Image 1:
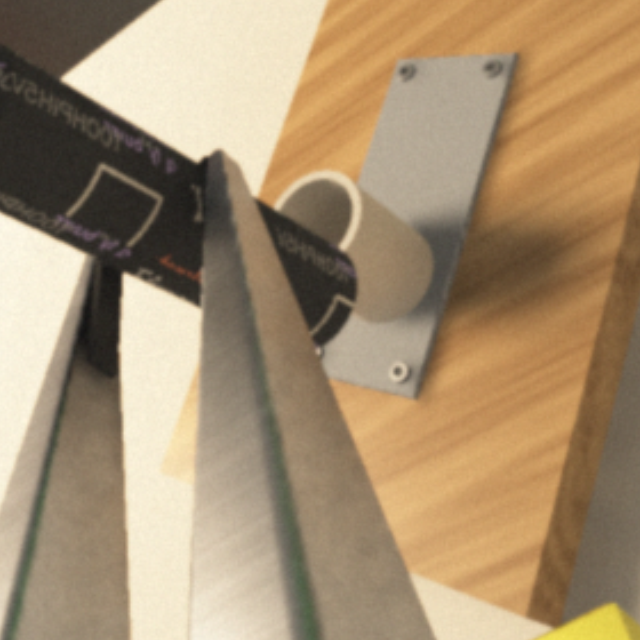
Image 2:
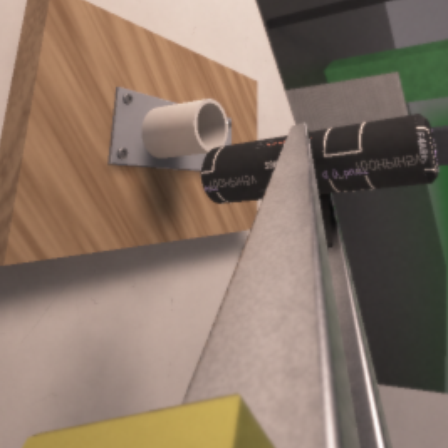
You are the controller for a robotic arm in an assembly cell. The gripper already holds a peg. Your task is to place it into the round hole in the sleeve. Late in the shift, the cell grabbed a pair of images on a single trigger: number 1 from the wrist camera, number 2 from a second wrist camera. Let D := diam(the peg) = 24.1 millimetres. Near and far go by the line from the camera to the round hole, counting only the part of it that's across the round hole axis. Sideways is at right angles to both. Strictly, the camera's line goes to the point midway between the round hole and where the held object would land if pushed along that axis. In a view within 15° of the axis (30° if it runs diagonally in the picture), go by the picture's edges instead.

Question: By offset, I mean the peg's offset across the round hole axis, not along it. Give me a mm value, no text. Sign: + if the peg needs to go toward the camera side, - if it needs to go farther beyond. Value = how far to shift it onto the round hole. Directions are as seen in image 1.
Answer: -35.9

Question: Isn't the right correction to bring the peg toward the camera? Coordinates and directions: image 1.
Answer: No

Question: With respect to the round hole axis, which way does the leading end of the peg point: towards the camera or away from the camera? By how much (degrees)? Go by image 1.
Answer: towards, 1°

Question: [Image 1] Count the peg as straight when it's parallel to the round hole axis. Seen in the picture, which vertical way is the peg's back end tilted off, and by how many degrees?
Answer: Down, 3°

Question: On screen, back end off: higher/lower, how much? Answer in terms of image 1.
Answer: Lower, 3°

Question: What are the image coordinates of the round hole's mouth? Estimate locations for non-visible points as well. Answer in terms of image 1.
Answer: (311, 222)

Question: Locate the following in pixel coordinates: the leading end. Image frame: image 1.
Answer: (315, 300)

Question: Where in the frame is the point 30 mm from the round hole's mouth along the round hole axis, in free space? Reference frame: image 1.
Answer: (238, 170)

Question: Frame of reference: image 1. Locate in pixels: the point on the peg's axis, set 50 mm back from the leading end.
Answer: (147, 209)

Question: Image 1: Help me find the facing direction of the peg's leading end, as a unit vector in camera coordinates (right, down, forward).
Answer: [0.70, 0.40, 0.59]

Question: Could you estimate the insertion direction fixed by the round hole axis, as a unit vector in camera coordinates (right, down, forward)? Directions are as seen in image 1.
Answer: [0.66, 0.43, 0.61]

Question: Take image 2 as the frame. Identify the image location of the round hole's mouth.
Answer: (212, 125)

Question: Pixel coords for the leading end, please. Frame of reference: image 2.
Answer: (216, 175)

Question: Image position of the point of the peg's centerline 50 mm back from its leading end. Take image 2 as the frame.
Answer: (320, 161)

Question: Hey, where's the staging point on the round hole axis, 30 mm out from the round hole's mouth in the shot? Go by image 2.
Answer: (260, 118)

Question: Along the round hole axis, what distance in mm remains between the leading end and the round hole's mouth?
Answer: 23.3 mm

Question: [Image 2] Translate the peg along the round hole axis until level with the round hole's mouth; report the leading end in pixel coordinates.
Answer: (174, 178)

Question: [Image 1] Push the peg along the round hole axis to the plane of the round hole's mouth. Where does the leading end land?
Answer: (374, 337)

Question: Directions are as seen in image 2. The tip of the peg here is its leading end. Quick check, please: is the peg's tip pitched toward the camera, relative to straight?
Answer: No

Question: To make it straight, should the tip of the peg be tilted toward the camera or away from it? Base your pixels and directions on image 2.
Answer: The tip should be tilted 2° toward the camera.

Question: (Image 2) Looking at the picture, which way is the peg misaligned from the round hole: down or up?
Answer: Down
